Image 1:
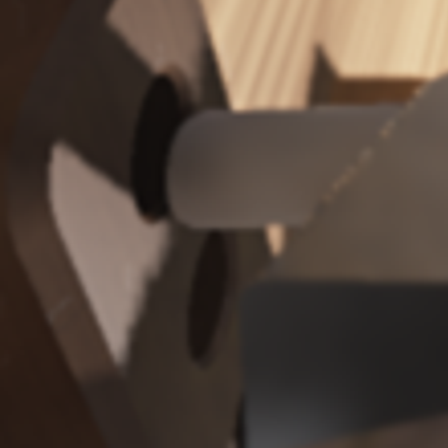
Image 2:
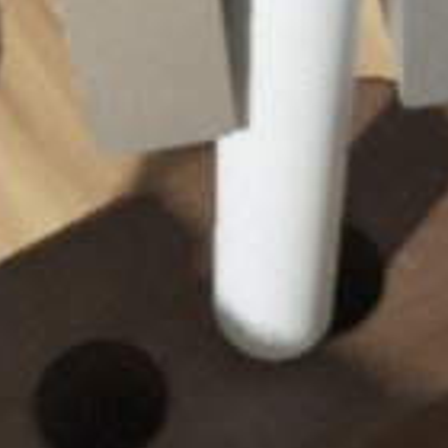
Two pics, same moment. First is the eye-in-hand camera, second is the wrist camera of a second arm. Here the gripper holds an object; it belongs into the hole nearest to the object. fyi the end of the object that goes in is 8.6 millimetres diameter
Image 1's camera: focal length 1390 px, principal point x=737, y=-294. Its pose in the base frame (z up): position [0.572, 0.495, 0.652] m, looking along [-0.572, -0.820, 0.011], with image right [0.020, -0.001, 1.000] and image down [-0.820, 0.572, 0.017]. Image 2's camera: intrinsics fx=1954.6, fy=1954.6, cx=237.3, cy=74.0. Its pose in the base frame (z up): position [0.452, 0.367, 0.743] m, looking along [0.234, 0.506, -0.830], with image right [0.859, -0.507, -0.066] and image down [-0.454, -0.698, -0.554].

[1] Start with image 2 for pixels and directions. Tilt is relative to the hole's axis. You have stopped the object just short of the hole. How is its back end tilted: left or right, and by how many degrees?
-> Right, 5°

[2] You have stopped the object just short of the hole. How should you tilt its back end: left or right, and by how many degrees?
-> Left, 5°

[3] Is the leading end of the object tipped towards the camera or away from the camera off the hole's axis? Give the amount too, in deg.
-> 5° towards

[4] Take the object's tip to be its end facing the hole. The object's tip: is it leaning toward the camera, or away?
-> toward

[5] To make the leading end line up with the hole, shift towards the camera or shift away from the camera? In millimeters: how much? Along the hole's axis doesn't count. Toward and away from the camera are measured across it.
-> 3.6 mm away

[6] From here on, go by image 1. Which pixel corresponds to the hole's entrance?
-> x=163, y=142

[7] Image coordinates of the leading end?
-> x=192, y=169

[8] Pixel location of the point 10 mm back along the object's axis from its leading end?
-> x=318, y=165

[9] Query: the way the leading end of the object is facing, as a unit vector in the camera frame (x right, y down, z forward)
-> [-0.99, 0.06, 0.09]

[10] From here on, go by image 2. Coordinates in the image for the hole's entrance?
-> x=320, y=271

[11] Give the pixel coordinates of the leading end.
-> x=273, y=314

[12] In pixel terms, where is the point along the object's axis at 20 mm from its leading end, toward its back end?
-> x=282, y=154

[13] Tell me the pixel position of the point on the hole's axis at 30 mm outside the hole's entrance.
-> x=305, y=49

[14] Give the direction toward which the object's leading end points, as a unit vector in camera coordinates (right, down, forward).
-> [-0.02, 0.63, 0.78]

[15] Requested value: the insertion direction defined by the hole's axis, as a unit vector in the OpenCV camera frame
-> [0.07, 0.55, 0.83]

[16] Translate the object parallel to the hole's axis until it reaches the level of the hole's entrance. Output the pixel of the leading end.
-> x=273, y=318

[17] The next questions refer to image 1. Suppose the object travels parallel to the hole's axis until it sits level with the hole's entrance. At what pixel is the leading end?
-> x=184, y=169
